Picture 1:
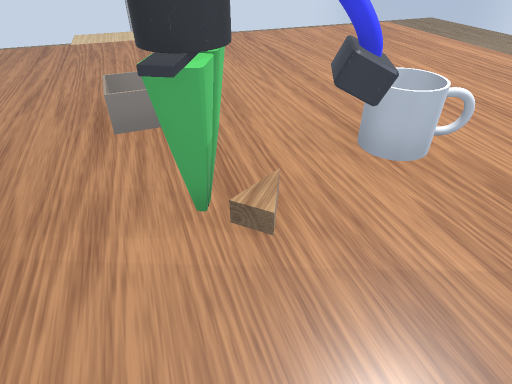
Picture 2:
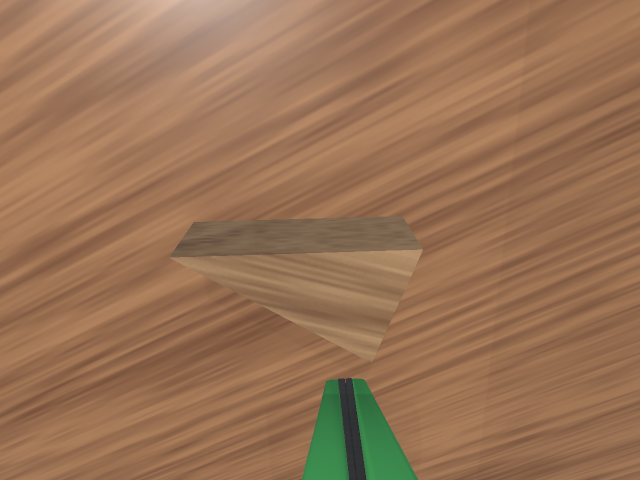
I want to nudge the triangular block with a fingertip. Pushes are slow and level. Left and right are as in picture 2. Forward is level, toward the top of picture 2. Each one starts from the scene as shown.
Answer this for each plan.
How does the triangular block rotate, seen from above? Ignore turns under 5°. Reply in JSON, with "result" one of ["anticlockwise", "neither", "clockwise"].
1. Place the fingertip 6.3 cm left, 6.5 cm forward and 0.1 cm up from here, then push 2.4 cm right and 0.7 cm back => {"result": "neither"}
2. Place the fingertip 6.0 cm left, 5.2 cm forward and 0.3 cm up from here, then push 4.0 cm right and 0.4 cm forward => {"result": "clockwise"}
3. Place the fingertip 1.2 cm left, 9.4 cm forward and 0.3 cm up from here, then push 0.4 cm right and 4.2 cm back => {"result": "neither"}
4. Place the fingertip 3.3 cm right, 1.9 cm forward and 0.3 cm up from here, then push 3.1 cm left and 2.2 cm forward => {"result": "neither"}
